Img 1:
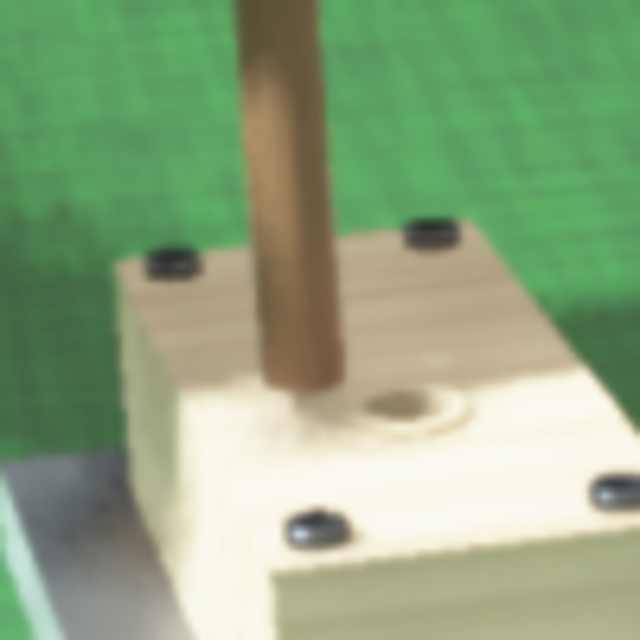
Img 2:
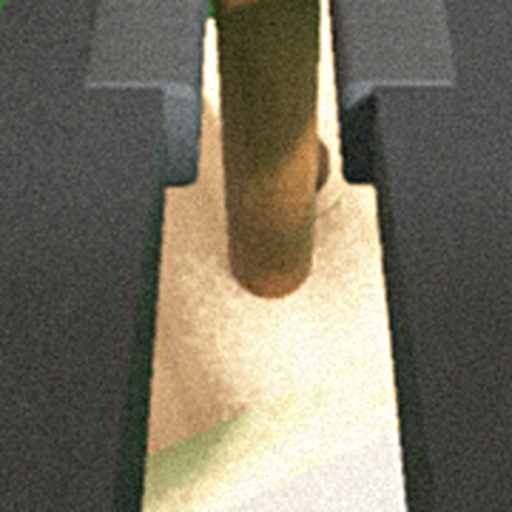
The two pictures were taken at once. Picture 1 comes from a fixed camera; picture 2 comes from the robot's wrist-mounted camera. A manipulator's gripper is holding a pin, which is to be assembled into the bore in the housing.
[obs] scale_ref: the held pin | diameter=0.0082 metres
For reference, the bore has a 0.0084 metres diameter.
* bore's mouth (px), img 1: (407, 405)
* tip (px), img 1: (304, 379)
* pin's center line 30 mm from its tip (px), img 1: (281, 81)
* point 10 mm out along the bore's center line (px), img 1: (399, 306)
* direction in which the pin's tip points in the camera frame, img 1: [0.09, 0.98, 0.16]
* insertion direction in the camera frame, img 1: [0.09, 0.98, 0.16]
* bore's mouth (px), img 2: (290, 162)
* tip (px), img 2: (270, 256)
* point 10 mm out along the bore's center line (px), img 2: (291, 115)
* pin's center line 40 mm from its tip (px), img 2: (268, 40)
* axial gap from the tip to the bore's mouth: 2 mm
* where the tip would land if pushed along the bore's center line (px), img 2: (270, 263)
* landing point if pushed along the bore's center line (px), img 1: (305, 395)
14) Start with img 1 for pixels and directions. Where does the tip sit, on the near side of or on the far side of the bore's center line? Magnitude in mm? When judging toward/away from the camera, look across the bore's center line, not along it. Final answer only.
far side, 4 mm
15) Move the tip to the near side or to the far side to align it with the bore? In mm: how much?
near side, 4 mm
